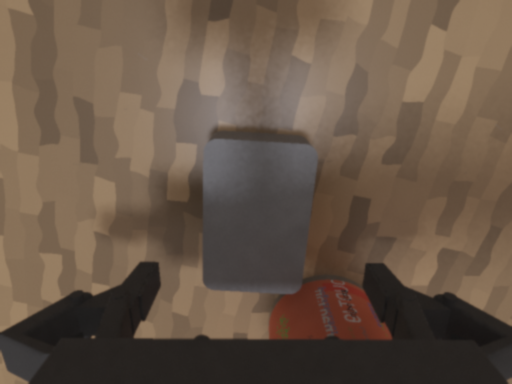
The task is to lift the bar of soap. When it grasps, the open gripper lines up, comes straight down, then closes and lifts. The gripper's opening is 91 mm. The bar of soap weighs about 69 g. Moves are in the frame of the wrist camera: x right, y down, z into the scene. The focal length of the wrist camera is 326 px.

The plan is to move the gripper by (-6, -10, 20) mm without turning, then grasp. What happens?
It's held firmly, and lifts cleanly.

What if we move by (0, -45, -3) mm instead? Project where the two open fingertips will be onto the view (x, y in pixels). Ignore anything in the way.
(158, 172) and (365, 173)

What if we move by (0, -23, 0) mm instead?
(160, 223) and (363, 224)

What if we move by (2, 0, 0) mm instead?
(163, 273) and (367, 274)

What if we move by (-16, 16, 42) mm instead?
(153, 282) and (311, 283)

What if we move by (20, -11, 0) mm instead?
(205, 249) and (408, 251)
